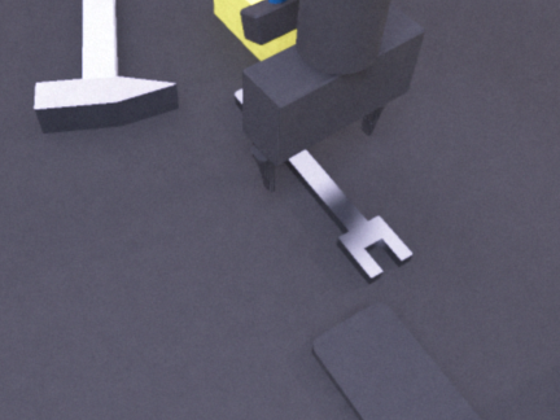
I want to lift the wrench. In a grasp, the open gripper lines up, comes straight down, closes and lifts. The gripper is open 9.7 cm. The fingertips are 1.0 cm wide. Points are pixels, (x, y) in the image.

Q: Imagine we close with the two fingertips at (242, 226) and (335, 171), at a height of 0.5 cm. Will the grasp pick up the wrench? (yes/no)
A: yes
